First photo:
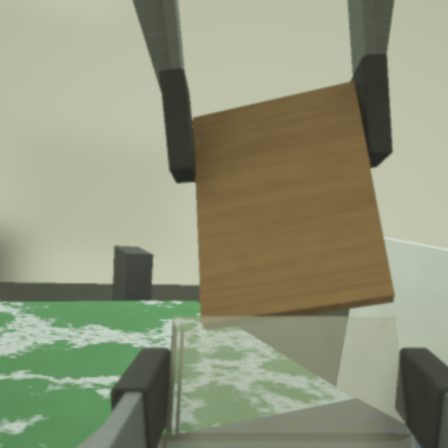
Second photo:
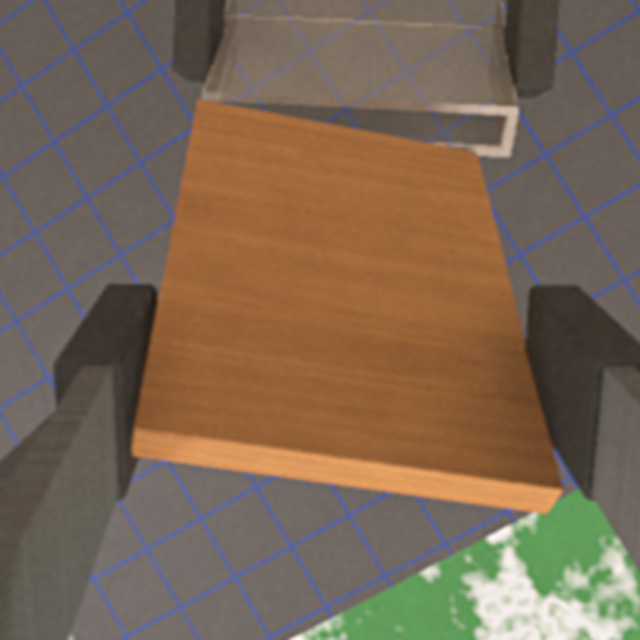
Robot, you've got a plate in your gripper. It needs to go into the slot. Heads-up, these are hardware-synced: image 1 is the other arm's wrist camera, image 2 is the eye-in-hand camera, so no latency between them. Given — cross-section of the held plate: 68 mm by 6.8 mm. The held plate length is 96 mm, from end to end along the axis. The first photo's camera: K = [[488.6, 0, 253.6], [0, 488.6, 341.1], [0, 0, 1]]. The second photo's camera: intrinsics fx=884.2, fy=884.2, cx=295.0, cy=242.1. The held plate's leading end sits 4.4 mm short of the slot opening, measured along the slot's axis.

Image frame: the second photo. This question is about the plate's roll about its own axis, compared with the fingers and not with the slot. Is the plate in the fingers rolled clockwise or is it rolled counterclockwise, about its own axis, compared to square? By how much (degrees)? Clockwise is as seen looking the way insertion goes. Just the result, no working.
12° clockwise

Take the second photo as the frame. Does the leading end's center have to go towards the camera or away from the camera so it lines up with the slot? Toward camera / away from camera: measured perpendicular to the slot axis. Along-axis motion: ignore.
Towards
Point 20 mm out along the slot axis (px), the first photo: (281, 272)
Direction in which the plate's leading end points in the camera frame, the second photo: [0.01, -0.64, 0.77]
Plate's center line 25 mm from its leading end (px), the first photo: (288, 252)
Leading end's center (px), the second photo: (336, 137)
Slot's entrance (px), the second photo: (357, 124)
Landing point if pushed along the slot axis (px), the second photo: (337, 127)
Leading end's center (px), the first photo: (295, 313)
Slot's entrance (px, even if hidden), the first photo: (283, 324)
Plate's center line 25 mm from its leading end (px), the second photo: (339, 200)

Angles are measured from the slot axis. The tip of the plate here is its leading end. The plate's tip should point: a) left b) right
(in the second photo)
b
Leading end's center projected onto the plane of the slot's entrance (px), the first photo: (296, 325)

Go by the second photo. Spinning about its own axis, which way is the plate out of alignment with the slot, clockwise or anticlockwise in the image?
It's out clockwise.
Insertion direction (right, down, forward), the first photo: [0.00, 0.94, -0.34]

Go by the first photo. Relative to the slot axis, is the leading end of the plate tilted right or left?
Right

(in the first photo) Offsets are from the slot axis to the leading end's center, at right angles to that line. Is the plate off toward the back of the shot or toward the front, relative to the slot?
Toward the back

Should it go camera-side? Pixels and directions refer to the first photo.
Yes.
